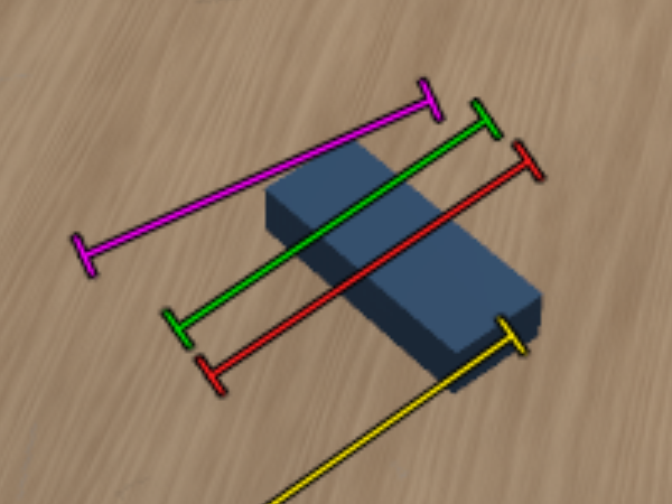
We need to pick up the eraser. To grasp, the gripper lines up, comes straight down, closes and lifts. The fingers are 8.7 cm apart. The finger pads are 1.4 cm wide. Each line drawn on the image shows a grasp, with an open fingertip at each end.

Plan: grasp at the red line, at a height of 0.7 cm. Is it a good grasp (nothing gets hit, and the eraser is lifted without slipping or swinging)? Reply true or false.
true
